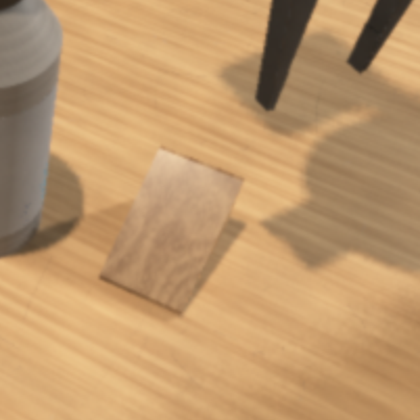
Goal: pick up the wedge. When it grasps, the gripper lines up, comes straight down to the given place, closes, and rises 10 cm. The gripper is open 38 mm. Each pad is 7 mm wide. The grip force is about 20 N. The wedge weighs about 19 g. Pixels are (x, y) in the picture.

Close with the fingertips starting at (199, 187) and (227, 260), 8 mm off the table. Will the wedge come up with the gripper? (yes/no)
no
